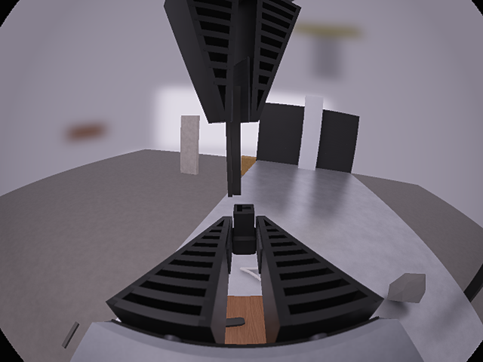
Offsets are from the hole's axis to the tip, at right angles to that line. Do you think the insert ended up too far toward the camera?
No

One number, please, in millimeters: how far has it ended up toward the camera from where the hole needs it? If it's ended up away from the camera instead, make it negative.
-8 mm

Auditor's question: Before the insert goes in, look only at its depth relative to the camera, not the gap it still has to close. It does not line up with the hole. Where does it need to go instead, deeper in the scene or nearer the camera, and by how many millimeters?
Nearer the camera, 8 mm

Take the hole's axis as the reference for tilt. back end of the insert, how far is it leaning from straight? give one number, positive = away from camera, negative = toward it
-4°

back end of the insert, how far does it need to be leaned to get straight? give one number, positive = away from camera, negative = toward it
+4°

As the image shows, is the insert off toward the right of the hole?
No

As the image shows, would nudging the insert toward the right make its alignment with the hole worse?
No
